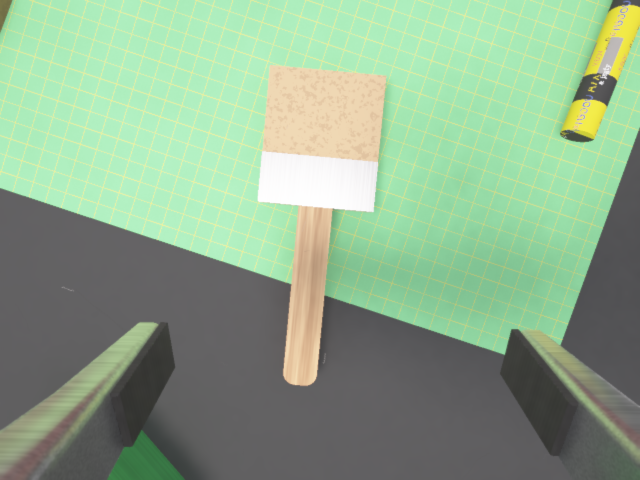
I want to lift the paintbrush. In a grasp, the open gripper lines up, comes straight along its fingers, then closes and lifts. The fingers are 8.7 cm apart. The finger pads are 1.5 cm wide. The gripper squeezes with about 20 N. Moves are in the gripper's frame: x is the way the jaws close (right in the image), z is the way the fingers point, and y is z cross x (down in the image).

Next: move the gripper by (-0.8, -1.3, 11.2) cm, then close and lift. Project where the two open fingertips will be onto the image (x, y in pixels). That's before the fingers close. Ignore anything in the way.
(235, 189) and (398, 192)

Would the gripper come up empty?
No.
